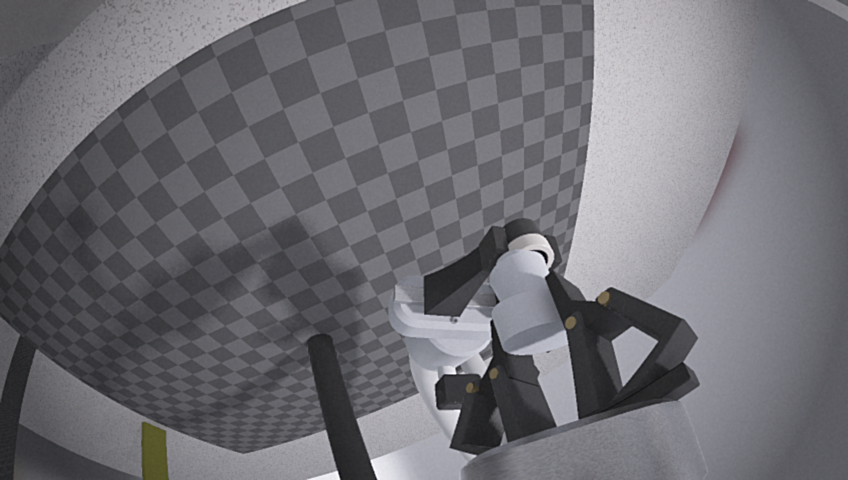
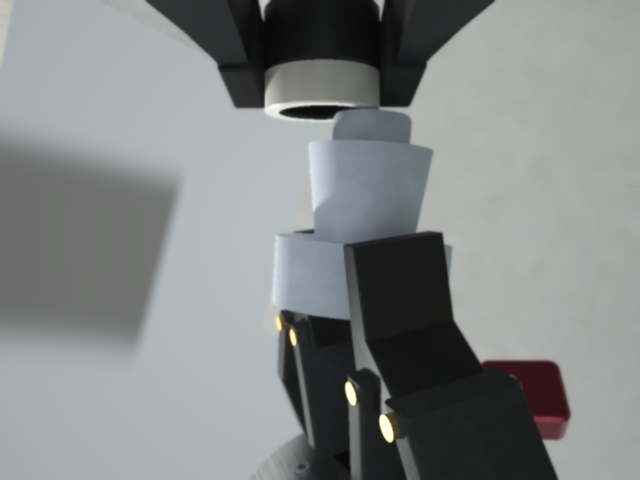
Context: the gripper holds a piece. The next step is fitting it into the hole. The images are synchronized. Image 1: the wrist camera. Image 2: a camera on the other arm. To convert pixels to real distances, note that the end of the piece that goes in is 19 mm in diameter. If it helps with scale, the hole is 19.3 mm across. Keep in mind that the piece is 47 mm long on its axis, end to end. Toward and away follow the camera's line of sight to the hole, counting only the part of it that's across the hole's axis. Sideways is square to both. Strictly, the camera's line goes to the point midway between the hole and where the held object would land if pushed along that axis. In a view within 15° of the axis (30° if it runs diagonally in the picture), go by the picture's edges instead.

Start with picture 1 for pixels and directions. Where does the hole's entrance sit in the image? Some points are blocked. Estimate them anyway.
[530, 263]
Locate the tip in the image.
[512, 261]
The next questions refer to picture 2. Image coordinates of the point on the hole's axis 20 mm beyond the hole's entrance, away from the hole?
[322, 195]
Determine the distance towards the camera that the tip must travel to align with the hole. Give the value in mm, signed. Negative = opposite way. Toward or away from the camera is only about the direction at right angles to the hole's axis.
1.2
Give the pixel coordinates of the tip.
[372, 116]
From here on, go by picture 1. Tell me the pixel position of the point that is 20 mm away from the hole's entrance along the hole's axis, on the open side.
[543, 291]
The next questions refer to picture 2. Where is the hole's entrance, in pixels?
[322, 113]
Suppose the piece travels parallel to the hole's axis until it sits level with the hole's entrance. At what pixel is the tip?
[372, 113]
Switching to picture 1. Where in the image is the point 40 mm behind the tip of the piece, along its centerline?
[541, 325]
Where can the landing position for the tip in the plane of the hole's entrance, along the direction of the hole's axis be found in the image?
[512, 260]
